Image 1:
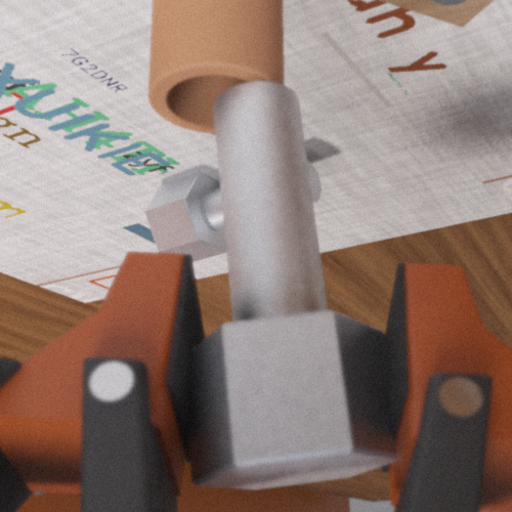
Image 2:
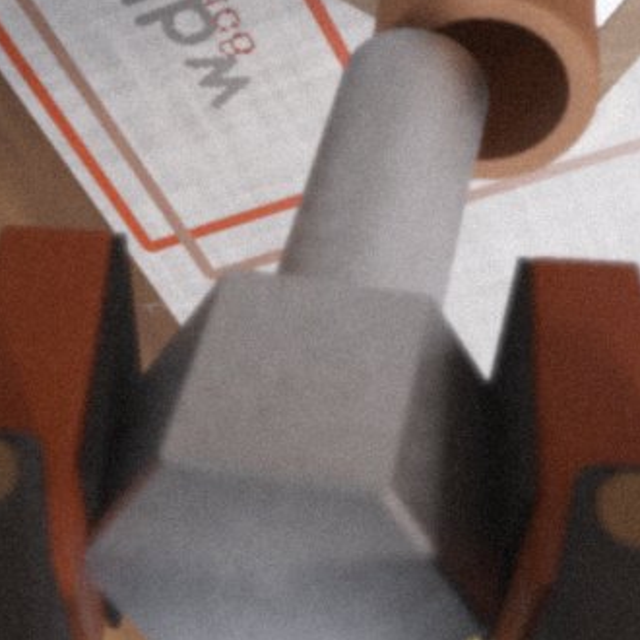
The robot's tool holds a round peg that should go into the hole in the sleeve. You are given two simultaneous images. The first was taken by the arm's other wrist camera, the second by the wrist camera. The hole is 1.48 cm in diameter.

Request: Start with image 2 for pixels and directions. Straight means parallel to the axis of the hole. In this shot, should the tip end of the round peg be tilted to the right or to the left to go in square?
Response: It should be tilted to the left.

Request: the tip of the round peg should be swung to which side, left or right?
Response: left

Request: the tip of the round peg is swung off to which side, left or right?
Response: right

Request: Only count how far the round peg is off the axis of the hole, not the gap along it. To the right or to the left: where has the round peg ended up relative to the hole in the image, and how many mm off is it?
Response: To the left, 5.7 mm

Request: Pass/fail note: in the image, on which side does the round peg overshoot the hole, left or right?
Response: Left

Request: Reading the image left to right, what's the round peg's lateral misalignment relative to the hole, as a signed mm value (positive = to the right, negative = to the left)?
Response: -5.7 mm
